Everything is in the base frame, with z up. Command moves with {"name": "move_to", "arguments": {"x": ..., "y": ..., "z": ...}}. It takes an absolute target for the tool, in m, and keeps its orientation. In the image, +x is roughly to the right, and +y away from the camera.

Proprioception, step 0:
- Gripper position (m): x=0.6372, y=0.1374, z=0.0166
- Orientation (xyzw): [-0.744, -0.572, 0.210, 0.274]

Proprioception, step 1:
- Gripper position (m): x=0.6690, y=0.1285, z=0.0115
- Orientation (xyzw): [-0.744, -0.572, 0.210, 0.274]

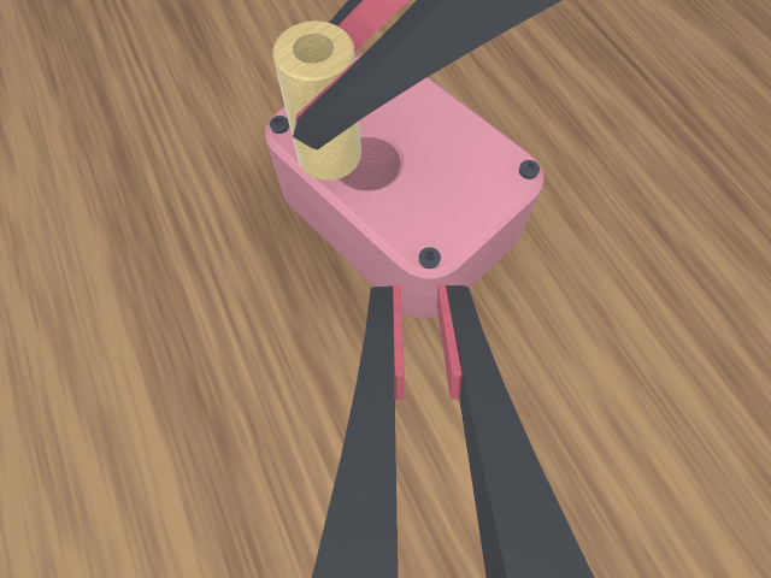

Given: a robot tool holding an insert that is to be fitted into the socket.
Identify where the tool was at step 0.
x=0.6372, y=0.1374, z=0.0166

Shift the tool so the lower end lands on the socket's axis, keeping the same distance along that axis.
{"name": "move_to", "arguments": {"x": 0.6780, "y": 0.1254, "z": 0.0115}}
